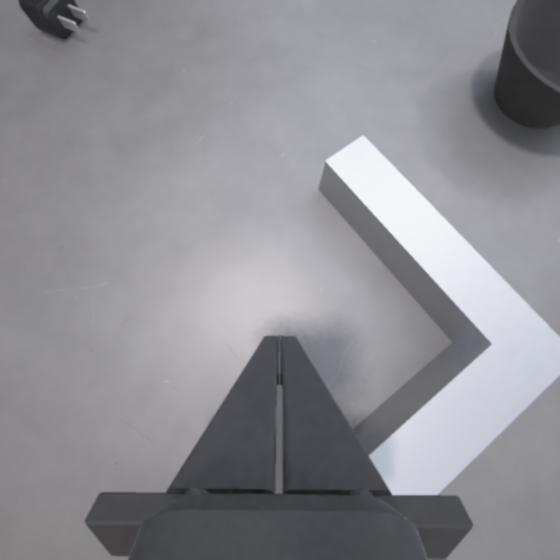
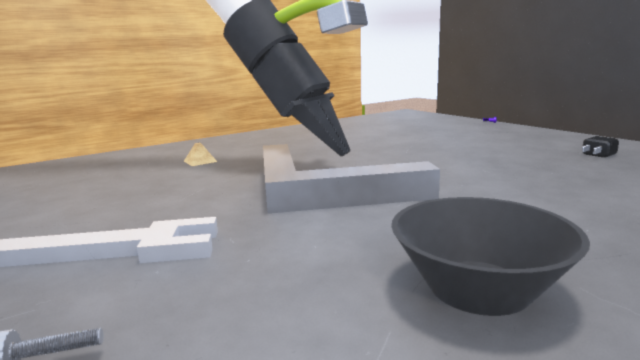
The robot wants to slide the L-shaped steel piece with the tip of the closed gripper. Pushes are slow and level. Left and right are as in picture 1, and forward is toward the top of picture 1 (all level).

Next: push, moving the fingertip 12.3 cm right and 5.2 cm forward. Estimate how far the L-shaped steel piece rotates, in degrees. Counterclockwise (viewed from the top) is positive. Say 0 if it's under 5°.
-21
